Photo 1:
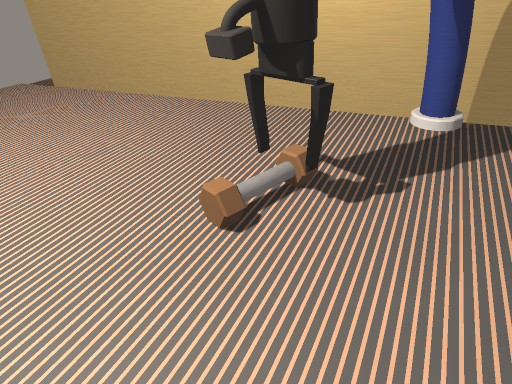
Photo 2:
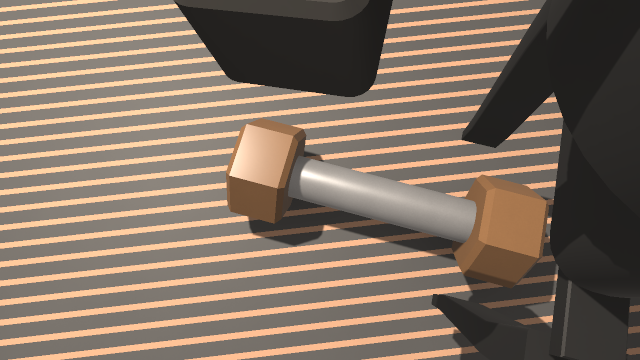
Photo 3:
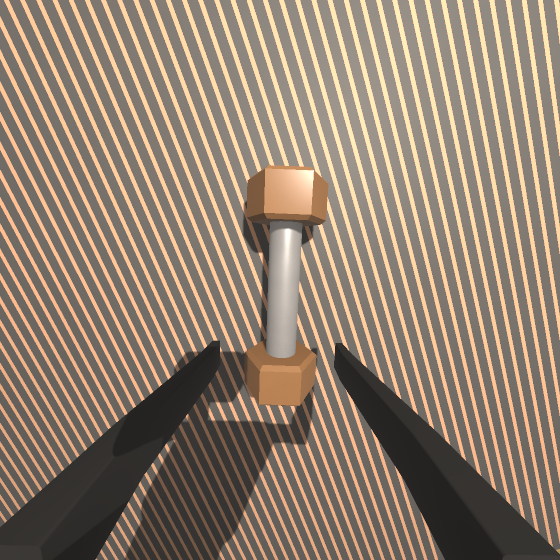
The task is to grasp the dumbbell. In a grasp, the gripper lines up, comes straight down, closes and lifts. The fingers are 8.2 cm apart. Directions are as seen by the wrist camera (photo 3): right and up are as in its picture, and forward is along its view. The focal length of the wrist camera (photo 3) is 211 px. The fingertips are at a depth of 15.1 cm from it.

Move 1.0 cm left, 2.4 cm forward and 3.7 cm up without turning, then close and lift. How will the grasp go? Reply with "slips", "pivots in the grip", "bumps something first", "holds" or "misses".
holds

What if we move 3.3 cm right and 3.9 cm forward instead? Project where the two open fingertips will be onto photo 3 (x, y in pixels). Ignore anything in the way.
(268, 337) and (359, 339)
